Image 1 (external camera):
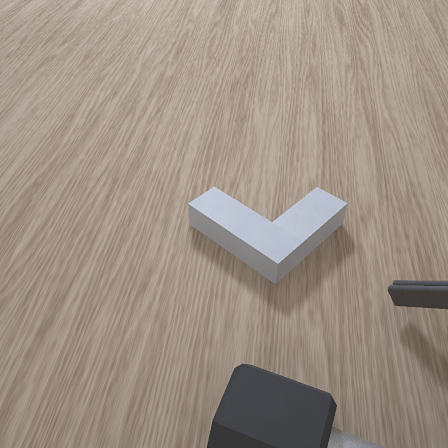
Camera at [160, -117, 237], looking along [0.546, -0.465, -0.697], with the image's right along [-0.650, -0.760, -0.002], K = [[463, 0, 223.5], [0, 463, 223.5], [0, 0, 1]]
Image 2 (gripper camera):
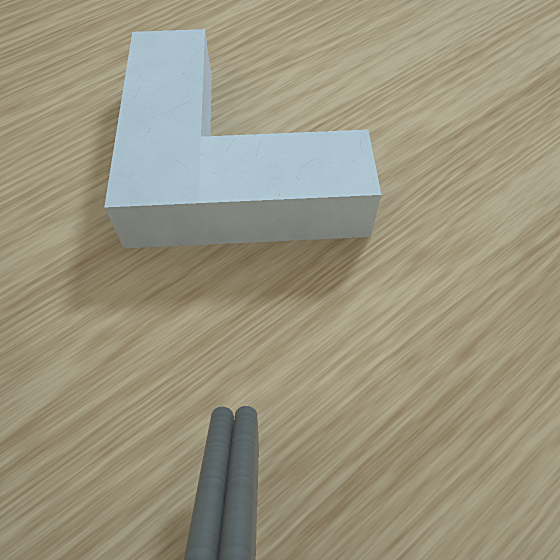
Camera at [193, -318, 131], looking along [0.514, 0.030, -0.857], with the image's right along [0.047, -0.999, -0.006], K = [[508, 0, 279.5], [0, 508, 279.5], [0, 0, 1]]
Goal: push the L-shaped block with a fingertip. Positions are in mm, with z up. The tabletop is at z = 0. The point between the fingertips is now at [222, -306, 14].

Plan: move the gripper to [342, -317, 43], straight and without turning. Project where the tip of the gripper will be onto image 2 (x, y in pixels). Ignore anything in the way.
[302, 6]

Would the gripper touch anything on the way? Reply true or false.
false

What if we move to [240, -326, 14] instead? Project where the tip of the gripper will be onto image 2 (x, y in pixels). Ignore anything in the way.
[324, 363]

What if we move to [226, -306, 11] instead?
[237, 417]

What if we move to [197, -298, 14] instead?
[186, 556]

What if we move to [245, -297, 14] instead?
[208, 340]

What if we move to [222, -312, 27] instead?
[262, 417]
